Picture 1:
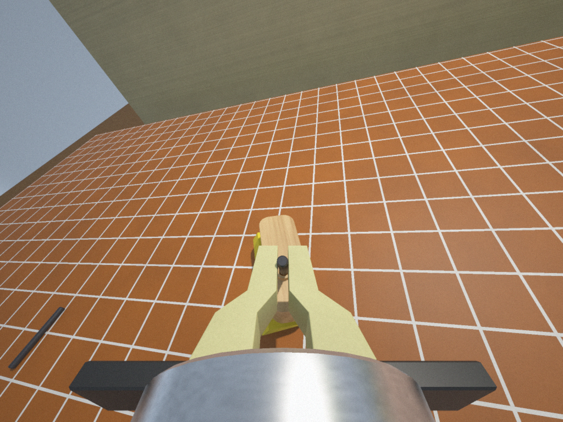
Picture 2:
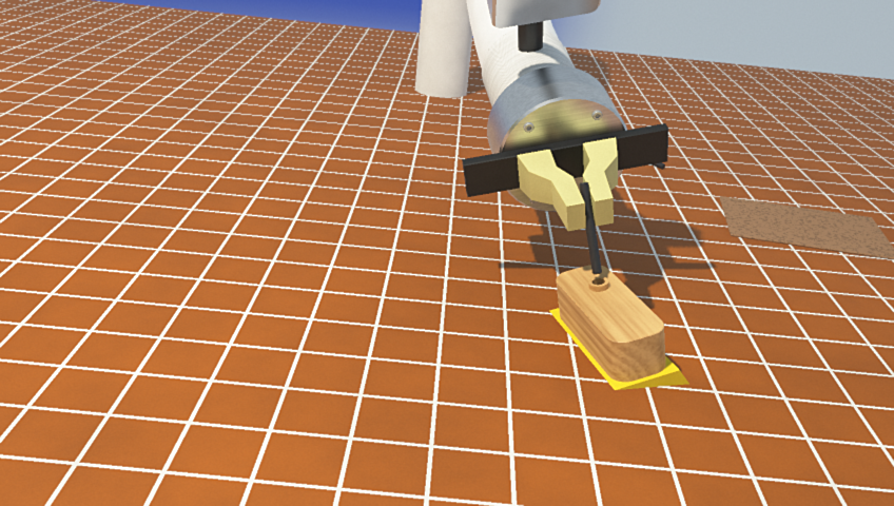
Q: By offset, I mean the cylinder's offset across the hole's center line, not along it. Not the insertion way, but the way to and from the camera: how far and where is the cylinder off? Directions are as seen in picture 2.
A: 1.5 mm too far from the camera
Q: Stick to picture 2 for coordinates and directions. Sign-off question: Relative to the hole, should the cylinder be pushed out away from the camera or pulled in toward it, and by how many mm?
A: In toward the camera, 1.5 mm
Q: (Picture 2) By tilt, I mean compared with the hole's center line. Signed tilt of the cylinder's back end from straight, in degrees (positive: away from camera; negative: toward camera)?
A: +22°
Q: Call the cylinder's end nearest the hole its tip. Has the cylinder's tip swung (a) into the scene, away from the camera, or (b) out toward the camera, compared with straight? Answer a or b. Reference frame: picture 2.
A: b
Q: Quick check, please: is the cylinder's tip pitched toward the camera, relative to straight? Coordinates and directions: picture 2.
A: Yes
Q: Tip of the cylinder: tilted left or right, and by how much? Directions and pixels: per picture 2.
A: Right by 4°
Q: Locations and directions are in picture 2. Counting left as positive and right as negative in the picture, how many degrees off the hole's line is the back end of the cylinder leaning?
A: 4°
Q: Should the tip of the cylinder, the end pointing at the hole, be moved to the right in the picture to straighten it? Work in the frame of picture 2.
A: No
